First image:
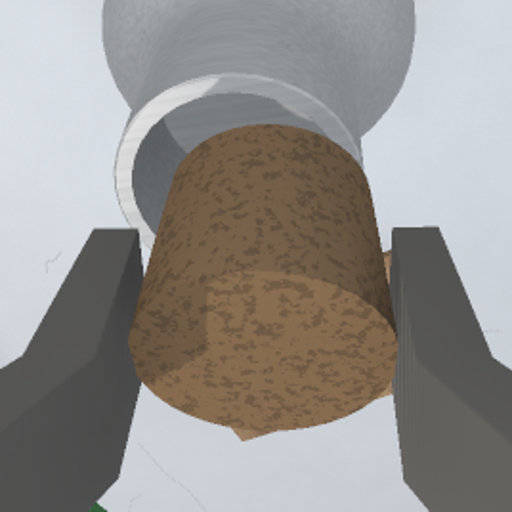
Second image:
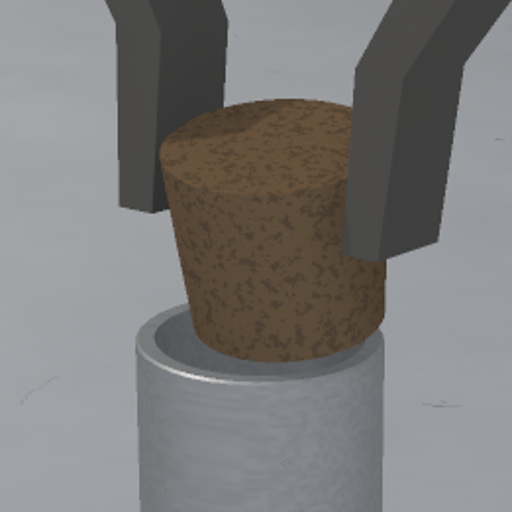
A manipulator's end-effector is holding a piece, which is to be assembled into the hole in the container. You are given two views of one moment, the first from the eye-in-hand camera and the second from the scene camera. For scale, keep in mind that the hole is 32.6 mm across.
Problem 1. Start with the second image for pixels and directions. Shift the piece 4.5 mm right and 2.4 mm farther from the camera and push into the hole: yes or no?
No. That move goes the wrong way. Tilt the piece's back end 5° right and 7° farther from the camera, pivoting on its leading end. Shift the piece 4.5 mm left and 2.4 mm farther from the camera. Then push it straight in.
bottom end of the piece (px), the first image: (270, 203)
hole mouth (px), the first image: (238, 188)
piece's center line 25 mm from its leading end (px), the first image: (264, 339)
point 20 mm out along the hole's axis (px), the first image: (228, 273)
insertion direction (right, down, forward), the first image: [0.02, -0.56, 0.83]
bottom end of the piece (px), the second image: (289, 315)
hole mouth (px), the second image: (260, 336)
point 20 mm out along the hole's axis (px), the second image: (259, 212)
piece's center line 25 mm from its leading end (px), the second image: (275, 165)
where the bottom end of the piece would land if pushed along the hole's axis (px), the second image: (289, 342)
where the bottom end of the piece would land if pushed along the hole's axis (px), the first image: (271, 186)
